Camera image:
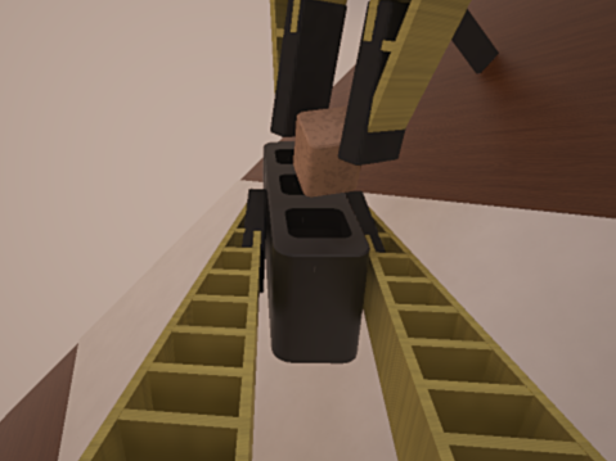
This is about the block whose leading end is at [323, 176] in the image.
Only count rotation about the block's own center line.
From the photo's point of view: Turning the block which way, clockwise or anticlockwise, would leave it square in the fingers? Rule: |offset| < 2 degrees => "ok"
Anticlockwise
